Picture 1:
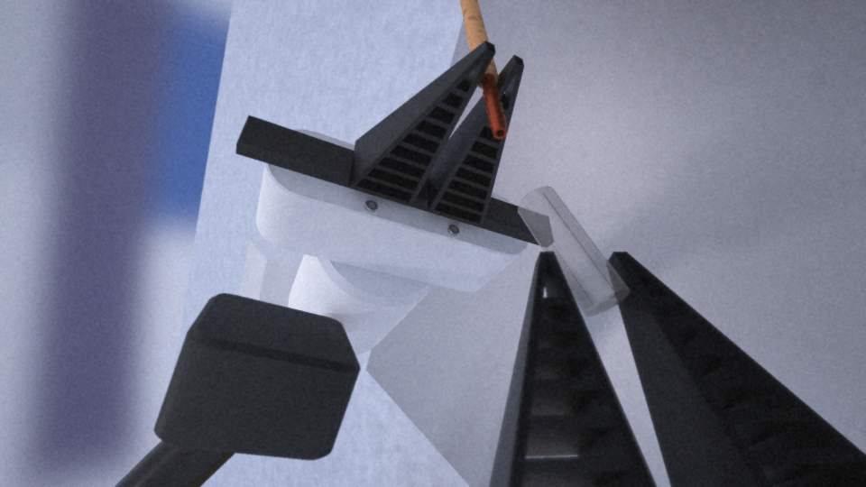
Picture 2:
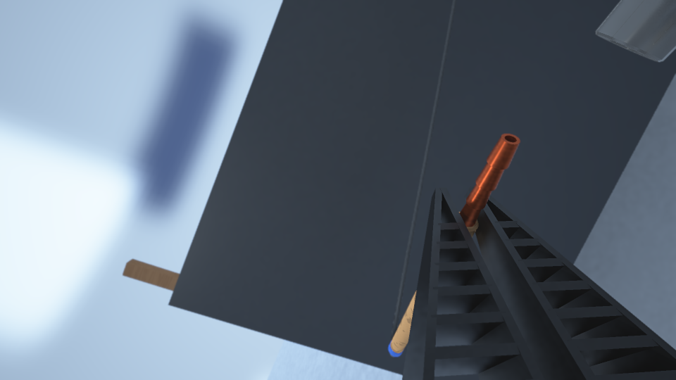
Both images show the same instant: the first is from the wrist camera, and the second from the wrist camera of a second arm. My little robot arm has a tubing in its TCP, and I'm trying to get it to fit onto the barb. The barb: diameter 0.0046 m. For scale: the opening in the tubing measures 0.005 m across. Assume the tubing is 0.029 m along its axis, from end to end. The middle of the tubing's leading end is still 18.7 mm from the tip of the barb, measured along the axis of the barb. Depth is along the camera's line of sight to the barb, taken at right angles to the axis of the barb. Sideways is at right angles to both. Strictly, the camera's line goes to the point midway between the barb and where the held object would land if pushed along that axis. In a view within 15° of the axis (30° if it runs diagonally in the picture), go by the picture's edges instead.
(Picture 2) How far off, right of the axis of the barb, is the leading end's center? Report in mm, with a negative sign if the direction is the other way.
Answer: 7.8
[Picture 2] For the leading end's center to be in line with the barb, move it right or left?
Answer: left
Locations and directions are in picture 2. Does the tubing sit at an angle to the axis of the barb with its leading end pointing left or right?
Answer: left
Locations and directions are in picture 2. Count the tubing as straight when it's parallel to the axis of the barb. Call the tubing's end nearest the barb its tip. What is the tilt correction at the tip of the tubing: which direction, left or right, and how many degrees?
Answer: Right, 10°
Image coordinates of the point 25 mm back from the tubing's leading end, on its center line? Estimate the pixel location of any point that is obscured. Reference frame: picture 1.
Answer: (595, 287)
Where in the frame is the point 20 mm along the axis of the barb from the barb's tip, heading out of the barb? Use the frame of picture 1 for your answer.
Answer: (513, 187)
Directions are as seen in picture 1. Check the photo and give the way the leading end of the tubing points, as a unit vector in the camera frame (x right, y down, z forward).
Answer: [-0.35, -0.76, 0.54]
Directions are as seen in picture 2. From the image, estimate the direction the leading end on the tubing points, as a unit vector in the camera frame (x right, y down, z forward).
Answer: [-0.34, 0.72, 0.60]
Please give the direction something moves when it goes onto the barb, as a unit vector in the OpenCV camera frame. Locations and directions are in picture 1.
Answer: [-0.04, -0.78, 0.62]
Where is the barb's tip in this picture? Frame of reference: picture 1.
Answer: (500, 133)
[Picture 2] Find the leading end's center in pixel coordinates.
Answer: (626, 47)
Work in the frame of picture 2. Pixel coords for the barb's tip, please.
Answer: (510, 138)
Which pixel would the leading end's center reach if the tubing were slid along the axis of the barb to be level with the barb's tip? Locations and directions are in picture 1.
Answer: (521, 150)
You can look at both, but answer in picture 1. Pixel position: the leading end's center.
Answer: (535, 200)
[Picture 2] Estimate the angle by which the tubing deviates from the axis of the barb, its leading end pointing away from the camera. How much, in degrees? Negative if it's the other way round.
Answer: -16
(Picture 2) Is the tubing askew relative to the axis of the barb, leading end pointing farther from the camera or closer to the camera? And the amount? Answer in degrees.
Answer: closer, 16°
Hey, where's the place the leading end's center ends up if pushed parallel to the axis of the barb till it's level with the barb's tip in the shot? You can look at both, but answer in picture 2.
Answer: (557, 146)
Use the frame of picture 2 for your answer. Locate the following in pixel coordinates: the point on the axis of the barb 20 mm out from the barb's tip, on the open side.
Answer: (569, 31)
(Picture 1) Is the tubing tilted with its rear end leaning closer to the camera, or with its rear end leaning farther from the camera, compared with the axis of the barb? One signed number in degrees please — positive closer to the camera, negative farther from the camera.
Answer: -9
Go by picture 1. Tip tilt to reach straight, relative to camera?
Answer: 9° away from the camera.
